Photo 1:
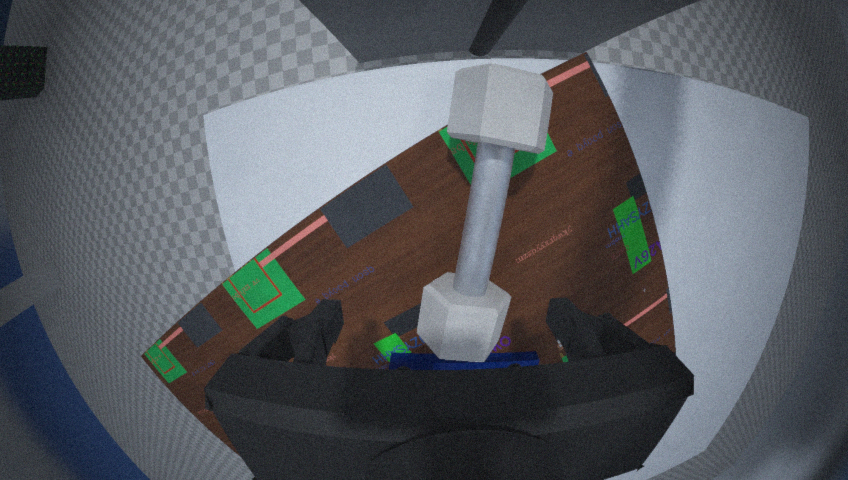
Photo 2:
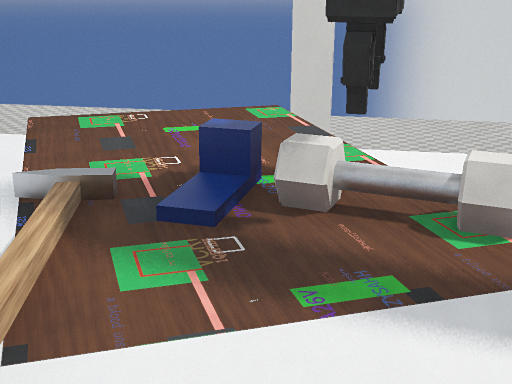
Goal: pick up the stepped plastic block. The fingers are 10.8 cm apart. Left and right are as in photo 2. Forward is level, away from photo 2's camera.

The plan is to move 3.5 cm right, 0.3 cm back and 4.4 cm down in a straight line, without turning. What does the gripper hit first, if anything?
Nothing
